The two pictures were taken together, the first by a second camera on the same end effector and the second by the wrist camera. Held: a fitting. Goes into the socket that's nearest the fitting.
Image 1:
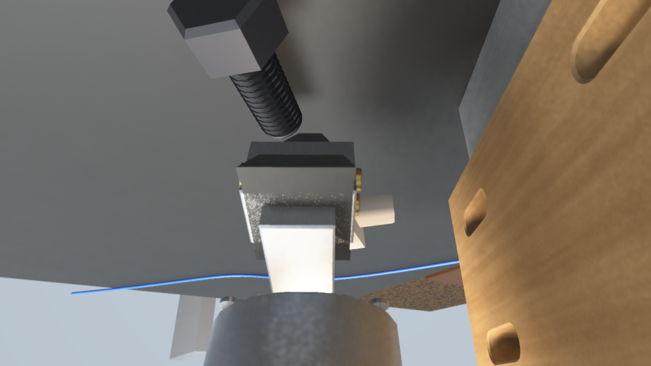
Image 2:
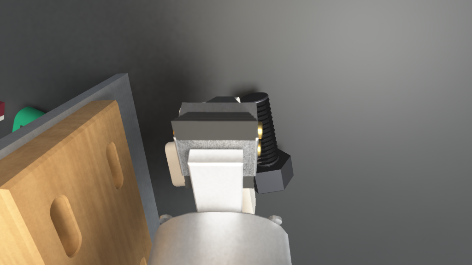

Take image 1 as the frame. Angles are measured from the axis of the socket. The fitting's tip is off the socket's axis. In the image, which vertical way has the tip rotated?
Up
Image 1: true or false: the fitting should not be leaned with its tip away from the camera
false
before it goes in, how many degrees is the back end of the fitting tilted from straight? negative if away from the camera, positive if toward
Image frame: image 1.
-6°
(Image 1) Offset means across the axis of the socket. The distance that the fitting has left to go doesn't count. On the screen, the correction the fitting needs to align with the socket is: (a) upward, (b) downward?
(b) downward
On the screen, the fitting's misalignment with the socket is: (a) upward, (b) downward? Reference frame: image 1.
(a) upward
